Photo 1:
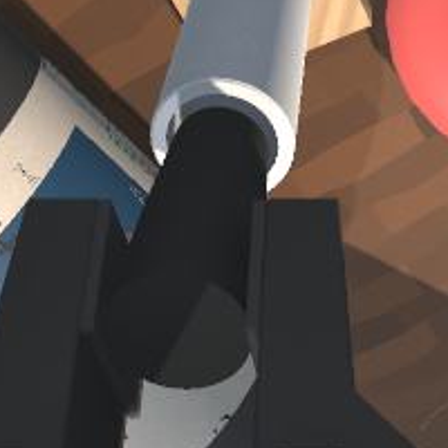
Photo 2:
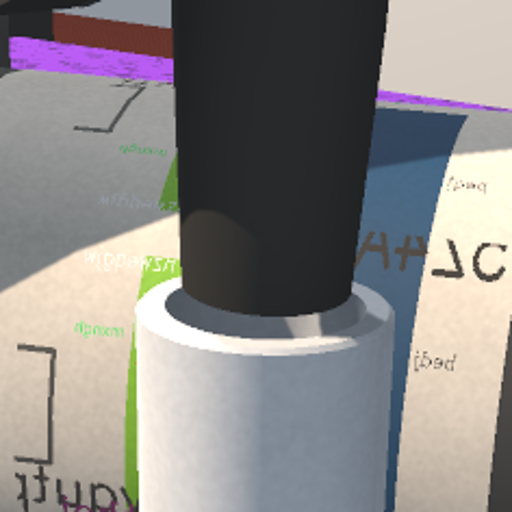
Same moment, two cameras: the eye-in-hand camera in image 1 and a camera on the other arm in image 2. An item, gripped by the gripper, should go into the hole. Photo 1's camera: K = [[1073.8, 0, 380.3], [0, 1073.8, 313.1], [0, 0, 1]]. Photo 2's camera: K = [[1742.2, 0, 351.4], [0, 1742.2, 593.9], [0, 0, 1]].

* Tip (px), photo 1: (221, 149)
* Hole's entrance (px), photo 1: (222, 143)
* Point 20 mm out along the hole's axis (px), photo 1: (203, 232)
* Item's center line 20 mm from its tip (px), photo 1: (201, 233)
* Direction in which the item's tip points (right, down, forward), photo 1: [0.00, -0.62, 0.79]
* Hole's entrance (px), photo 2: (265, 305)
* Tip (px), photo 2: (266, 285)
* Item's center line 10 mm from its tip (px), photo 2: (273, 151)
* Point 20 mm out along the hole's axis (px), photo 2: (271, 26)
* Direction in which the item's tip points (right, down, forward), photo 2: [-0.07, 0.87, 0.50]
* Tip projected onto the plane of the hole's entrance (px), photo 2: (266, 305)
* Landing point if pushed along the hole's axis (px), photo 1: (222, 143)
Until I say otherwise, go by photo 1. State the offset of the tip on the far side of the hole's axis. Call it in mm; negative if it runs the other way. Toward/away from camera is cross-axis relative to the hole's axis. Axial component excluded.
-0.1
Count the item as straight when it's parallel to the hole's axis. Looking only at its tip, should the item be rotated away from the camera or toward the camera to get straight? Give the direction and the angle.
Toward the camera, 3°
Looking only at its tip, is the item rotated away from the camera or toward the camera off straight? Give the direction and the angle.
Away from the camera, 3°
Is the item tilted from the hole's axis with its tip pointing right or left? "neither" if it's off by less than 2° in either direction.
neither
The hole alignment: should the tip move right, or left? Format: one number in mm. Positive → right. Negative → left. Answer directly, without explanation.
0.0
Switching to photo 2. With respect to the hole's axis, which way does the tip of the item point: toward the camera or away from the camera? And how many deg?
Away, 2°
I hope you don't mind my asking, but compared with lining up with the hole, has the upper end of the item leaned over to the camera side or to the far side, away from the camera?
Camera side
